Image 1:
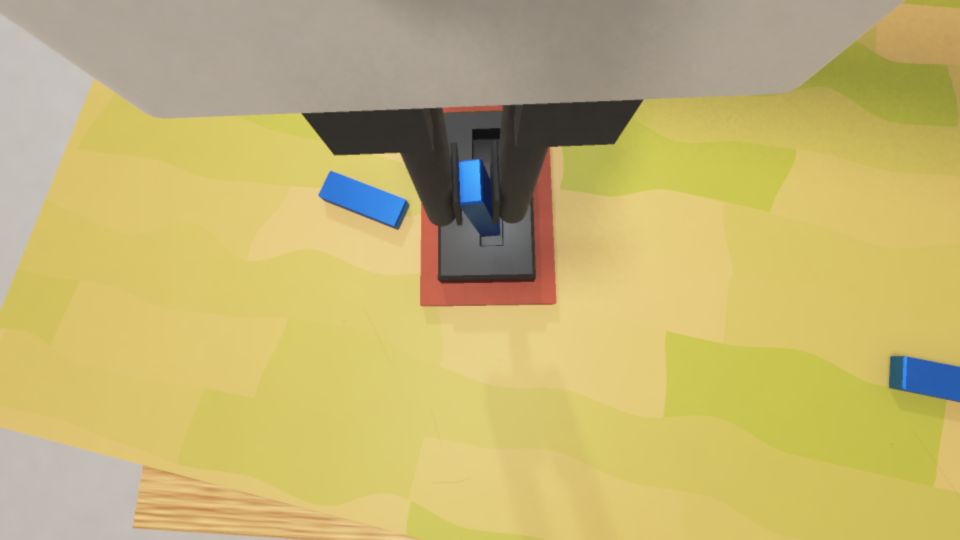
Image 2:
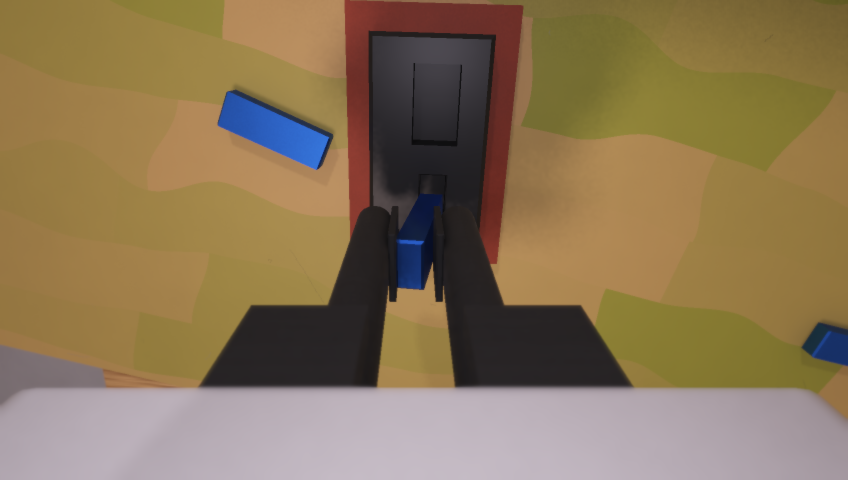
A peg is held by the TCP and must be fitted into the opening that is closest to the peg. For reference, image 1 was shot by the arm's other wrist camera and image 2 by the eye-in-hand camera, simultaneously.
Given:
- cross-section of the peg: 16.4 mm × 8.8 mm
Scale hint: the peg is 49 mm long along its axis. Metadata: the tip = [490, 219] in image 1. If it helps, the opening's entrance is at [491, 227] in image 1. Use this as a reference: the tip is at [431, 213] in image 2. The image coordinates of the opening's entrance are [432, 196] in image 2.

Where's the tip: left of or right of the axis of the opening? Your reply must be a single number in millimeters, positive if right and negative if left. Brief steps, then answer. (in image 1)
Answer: Tip at [490, 219], opening at [491, 227]
Gap along the axis ≈ 17.8 mm
Pushed straight in, it lands at [491, 229]
Its miss has a component of 0.2 px left
Scale that way ≈ 1.99 px/mm
Offset = 0.2 / 1.99 = 0.1 mm
So: -0.1

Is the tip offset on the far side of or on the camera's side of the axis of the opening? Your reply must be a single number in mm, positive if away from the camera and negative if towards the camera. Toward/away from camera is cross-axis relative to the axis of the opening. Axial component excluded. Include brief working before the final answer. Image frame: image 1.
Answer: Image 1: tip at [490, 219], opening at [491, 227]
Image 2: tip at [431, 213], opening at [432, 196]
Let g be the gap along the axis, d the offset away from image 1's camera, and s the offset to the right in image 1
s ≈ -0.1 mm
In image 1 it looks 3.5 mm out along the axis: 0.27 g + 0.96 d = 3.5
In image 2 it looks 6.6 mm out along the axis: 0.29 g - 0.96 d - 0.04 s = 6.6
Solving: g = 18.0 mm, d = -1.4 mm
So: -1.4

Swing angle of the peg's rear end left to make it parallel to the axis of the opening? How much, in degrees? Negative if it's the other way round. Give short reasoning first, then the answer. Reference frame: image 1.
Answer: Tip at [490, 219]
30 mm back along its center line: [479, 198]
If it were straight, that would be at [488, 197]
The difference has a component of 9.7 px left
At about 2.56 px/mm, that's 9.7 / 2.56 = 3.8 mm
Its rear end leans asin(3.8 / 30) = 7° that way, so its tip points right
So: -7
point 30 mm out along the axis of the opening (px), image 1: [489, 208]
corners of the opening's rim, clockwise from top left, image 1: [480, 209], [501, 209], [502, 244], [480, 245]
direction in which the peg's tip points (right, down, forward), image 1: [0.17, 0.16, 0.97]
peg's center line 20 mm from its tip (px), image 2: [423, 231]
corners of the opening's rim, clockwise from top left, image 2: [419, 175], [446, 176], [443, 217], [418, 216]
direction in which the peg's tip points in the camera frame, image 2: [0.17, -0.37, 0.91]
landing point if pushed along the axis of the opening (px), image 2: [431, 199]
